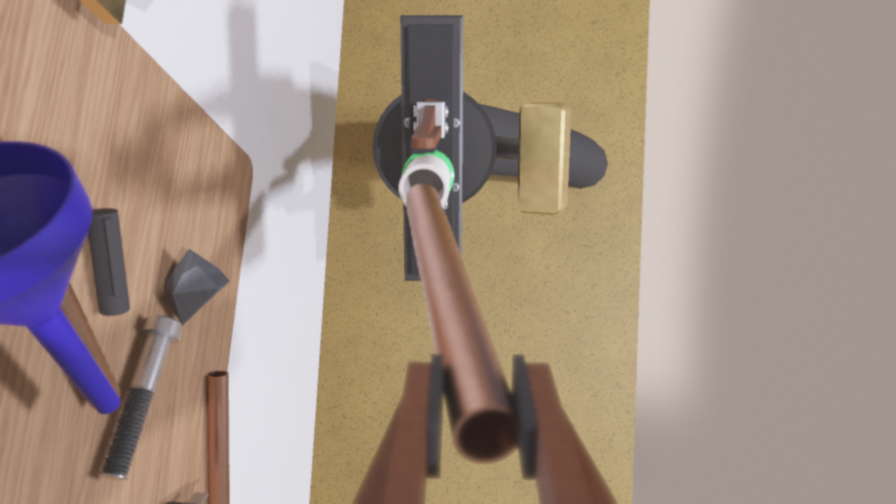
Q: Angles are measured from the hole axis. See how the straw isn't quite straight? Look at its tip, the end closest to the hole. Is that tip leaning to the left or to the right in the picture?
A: Left

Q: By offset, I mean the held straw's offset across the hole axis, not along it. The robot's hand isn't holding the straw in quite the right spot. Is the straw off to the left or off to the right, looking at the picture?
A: It's off to the right.

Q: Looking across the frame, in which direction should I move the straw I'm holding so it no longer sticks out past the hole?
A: To the left.

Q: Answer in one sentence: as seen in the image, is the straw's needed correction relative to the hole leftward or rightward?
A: Its needed correction is leftward.

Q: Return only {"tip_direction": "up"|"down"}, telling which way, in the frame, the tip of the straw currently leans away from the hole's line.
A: {"tip_direction": "up"}

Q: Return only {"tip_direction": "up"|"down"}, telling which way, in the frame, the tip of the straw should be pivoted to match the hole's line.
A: {"tip_direction": "down"}

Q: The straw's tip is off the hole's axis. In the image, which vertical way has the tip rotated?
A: Up
